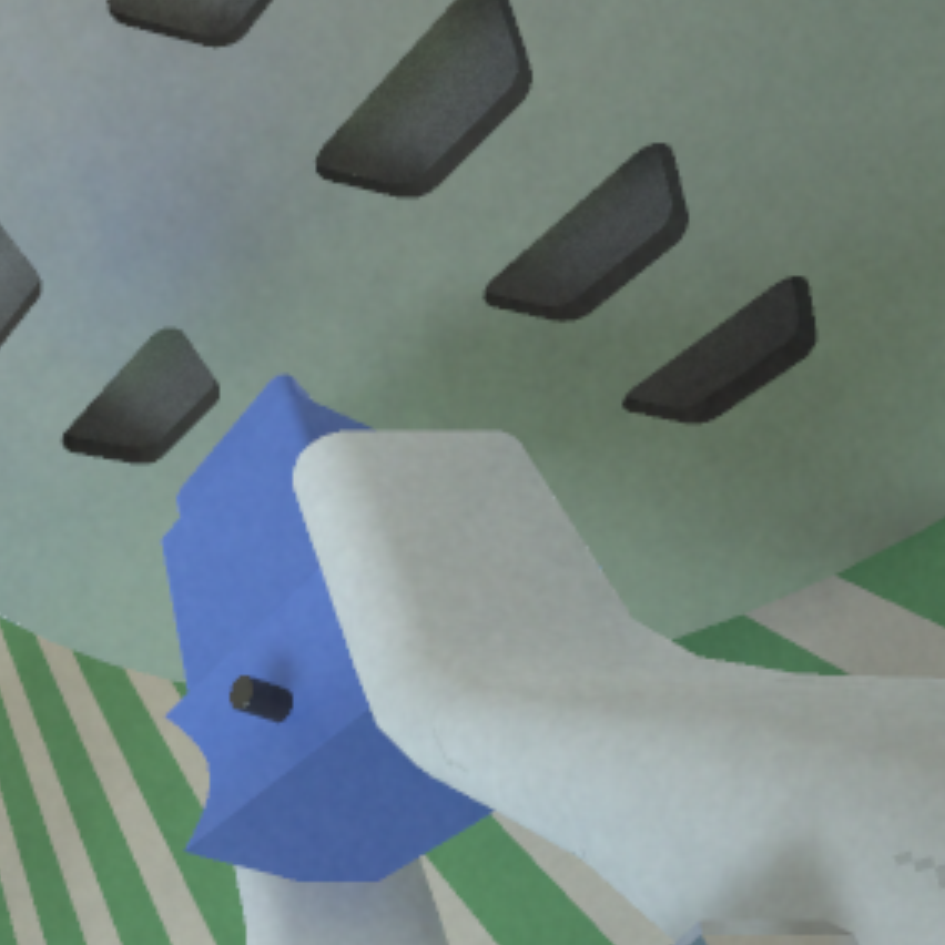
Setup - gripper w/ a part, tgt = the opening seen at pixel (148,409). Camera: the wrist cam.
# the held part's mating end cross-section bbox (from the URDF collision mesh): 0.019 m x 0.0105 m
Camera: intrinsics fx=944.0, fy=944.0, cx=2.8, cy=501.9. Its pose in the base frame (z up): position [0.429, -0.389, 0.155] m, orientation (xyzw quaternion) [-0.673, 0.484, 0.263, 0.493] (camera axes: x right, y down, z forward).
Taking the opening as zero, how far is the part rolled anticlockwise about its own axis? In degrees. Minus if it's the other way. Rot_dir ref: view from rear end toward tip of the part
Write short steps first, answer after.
Across its tip, its midline runs from [213, 508] to [318, 390]
Matched to the opening, that would run from [205, 504] to [326, 395]
So it's rolled about 7° anticlockwise
=> 7
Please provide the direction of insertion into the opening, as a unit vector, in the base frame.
[0.71, 0.71, 0.00]
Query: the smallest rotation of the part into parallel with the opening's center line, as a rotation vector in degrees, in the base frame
[0, 0, 0]
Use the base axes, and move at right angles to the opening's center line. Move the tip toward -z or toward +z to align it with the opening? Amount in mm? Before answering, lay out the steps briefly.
Move to the right ≈ -11.1 mm, along [0.56, -0.56, -0.61]
Move away from the viewer ≈ 2.4 mm, along [-0.43, 0.43, -0.79]
z: -11.1 × -0.61 + 2.4 × -0.79 = 4.9 mm
=> +z, 4.9 mm
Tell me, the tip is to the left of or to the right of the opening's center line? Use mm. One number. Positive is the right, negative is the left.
11.1
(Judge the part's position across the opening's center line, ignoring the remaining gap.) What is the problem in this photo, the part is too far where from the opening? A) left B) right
B
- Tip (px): [262, 452]
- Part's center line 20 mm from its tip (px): [308, 595]
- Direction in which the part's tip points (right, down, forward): [0.00, -0.68, 0.74]
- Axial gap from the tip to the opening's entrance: 15.4 mm
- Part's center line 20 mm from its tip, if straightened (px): [308, 595]
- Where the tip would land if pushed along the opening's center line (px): [236, 368]
